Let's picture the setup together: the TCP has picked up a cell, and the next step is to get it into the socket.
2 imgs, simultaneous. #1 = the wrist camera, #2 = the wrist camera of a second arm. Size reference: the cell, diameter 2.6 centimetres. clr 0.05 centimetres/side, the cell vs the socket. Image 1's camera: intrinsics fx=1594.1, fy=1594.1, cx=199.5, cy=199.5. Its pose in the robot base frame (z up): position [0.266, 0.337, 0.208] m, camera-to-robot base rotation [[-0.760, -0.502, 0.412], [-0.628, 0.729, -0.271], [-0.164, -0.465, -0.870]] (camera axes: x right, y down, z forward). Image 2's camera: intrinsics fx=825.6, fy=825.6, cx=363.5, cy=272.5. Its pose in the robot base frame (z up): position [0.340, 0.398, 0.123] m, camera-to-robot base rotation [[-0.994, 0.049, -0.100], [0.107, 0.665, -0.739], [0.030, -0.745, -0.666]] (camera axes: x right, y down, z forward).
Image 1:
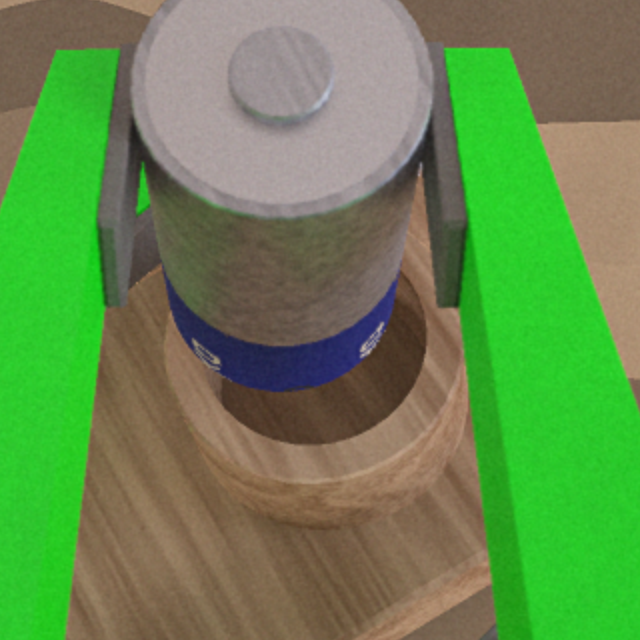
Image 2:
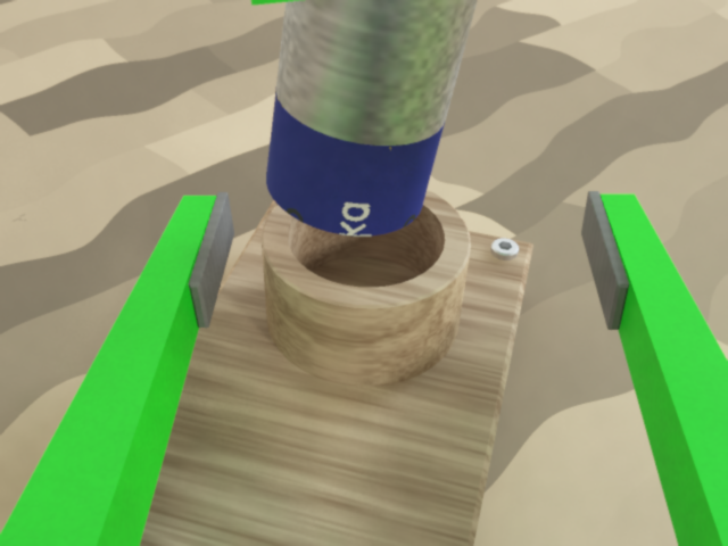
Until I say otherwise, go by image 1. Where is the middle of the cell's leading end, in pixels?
[280, 283]
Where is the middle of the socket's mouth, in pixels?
[312, 336]
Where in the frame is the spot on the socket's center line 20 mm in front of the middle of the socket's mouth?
[293, 263]
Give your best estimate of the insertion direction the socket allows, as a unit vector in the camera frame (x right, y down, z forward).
[0.16, 0.47, 0.87]
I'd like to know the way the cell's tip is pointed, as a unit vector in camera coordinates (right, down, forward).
[0.05, 0.40, 0.92]
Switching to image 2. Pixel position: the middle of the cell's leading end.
[345, 188]
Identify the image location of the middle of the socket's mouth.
[366, 234]
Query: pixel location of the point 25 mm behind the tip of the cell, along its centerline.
[371, 46]
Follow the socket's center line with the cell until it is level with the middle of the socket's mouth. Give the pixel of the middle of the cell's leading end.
[344, 232]
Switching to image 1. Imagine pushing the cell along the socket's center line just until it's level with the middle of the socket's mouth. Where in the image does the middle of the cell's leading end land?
[290, 316]
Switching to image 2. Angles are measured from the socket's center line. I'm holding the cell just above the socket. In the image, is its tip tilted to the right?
No
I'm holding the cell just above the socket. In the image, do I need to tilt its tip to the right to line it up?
Yes
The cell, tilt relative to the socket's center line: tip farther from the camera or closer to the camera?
closer
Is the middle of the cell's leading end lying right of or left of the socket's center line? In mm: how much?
left, 4 mm
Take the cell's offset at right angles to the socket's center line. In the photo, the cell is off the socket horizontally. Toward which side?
The left side
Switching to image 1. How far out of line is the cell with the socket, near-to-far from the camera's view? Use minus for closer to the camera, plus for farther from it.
+3 mm
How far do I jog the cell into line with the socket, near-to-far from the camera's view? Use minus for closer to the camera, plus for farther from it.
-3 mm
